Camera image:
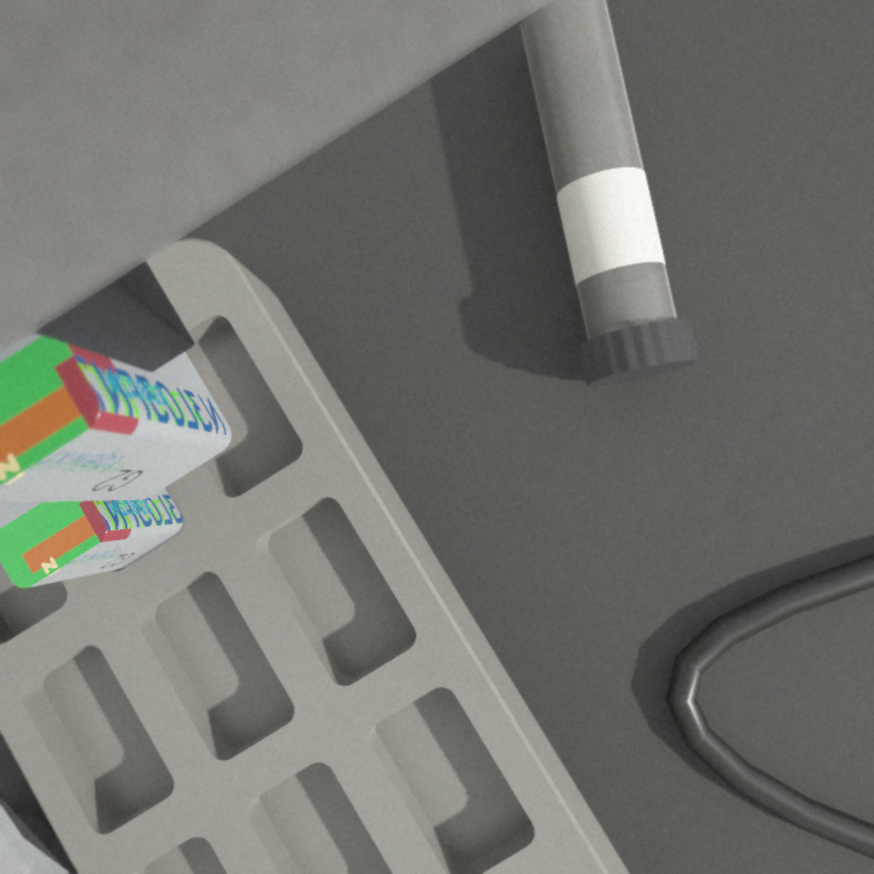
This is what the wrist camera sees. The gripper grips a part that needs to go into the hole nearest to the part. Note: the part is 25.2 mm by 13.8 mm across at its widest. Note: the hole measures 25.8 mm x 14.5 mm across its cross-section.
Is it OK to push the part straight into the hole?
Yes. It's lined up and straight, so push it straight in.
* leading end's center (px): (130, 379)
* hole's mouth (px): (225, 405)
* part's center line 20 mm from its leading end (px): (36, 350)
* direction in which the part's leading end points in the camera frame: [0.08, 0.06, 1.00]
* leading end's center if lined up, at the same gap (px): (129, 376)
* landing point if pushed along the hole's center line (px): (225, 407)
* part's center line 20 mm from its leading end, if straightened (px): (37, 351)
